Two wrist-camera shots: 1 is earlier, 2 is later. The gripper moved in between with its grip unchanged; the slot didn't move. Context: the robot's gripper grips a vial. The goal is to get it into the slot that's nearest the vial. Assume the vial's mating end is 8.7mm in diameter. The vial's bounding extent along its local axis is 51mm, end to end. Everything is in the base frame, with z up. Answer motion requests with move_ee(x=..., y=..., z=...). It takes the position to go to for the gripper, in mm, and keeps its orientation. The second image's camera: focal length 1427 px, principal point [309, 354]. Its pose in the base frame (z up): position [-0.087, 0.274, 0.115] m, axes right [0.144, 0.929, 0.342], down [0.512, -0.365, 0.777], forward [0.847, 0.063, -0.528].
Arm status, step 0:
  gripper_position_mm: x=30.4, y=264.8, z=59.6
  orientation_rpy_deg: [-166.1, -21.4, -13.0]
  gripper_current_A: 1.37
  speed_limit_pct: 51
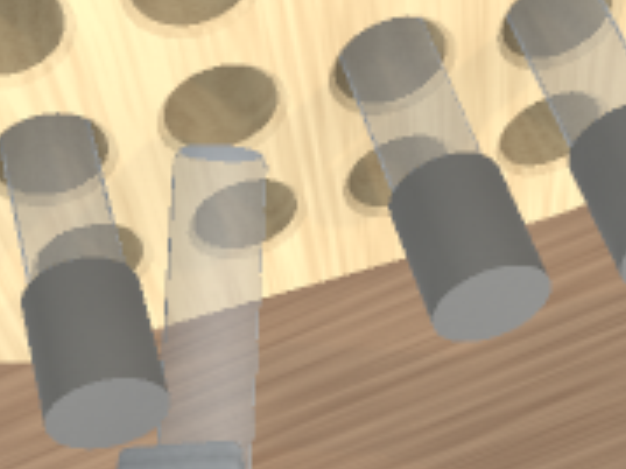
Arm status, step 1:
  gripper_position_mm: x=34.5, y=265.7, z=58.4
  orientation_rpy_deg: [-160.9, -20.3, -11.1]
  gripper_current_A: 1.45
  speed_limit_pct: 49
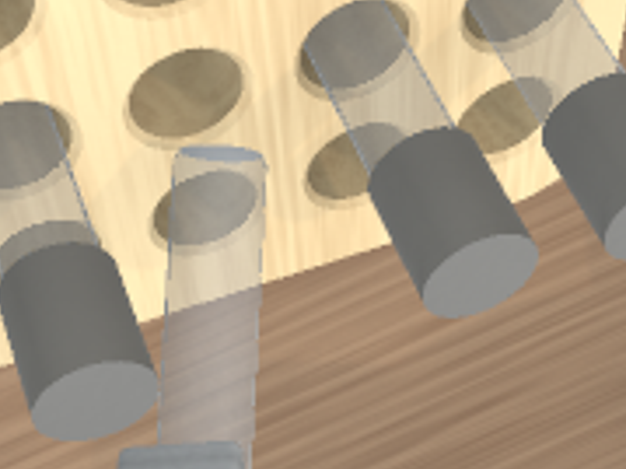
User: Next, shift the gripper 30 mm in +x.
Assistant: move_ee(x=64.5, y=265.7, z=58.4)
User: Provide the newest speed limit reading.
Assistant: 49%
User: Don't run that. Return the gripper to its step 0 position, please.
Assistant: move_ee(x=30.4, y=264.8, z=59.6)
